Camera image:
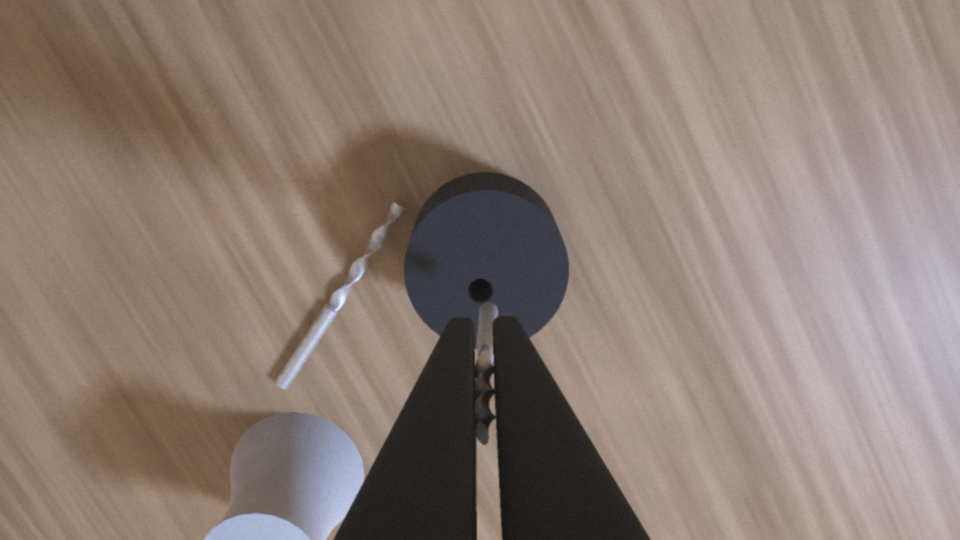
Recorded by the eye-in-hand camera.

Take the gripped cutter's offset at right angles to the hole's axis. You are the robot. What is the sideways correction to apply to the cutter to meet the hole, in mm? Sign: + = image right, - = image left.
-1.5 mm
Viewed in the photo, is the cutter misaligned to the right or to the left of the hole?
Right
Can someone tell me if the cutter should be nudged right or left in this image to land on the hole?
It should be nudged left.
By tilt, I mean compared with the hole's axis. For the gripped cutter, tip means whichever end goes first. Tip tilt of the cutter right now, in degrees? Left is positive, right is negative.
-2°
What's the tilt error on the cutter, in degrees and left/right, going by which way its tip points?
2° right
